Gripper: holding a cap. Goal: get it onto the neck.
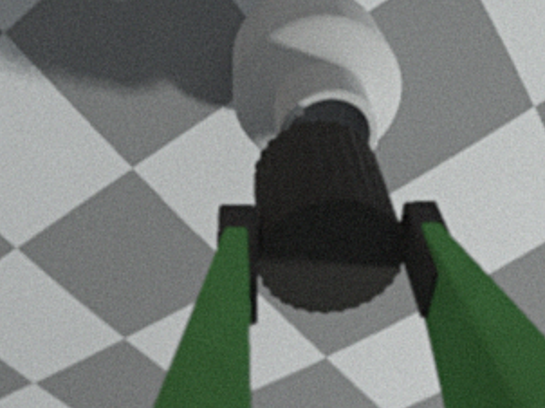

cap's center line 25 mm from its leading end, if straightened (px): (330, 249)
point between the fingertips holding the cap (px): (328, 224)
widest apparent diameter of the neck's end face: 98 px
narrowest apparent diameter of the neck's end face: 84 px
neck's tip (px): (329, 136)
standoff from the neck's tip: 3.7 mm
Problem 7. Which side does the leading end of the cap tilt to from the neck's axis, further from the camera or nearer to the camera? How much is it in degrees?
further, 1.1°
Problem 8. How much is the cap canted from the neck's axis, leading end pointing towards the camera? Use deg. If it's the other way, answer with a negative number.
-1.1
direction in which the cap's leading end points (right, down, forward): [0.00, -0.50, 0.86]
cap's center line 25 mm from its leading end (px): (329, 247)
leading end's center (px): (315, 175)
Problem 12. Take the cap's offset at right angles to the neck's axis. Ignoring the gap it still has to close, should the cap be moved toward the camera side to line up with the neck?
Yes
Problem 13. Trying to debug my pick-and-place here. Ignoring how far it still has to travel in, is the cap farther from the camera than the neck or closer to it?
Farther
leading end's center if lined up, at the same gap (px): (331, 145)
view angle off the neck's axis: 31.3°
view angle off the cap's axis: 33.5°
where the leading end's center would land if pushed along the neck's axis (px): (314, 166)
